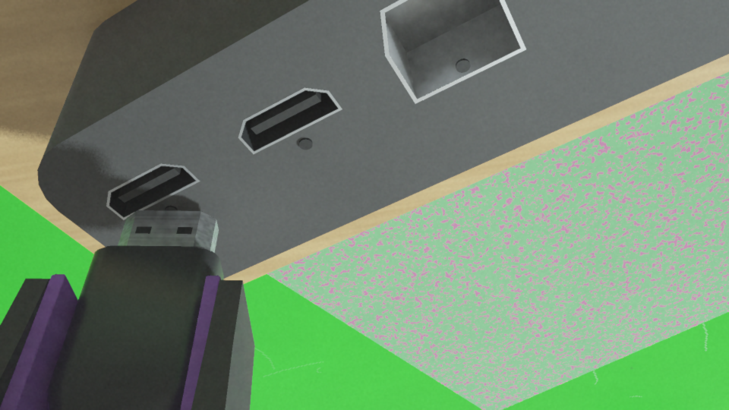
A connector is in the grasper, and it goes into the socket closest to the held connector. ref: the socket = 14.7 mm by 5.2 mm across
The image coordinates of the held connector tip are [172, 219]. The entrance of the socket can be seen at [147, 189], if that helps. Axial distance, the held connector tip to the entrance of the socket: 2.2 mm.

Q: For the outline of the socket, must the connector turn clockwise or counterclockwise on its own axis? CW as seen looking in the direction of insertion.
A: Counterclockwise
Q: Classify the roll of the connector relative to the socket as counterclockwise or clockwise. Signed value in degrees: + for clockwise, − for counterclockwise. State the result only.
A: +30
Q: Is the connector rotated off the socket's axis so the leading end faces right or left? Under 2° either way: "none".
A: Right
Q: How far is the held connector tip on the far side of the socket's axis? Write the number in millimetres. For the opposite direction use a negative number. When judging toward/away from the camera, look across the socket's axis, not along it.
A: +3
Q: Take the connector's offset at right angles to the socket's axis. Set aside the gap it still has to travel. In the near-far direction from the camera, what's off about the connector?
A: It's too far from the camera.
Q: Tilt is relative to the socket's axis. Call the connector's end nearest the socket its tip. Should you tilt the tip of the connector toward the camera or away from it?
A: away
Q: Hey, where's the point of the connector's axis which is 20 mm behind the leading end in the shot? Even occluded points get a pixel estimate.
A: [144, 327]
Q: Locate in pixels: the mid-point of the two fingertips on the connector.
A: [149, 307]
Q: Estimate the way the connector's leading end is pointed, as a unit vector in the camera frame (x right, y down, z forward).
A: [-0.01, -0.74, 0.68]
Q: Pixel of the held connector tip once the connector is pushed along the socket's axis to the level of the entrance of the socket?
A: [174, 209]
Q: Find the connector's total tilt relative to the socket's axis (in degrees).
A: 5
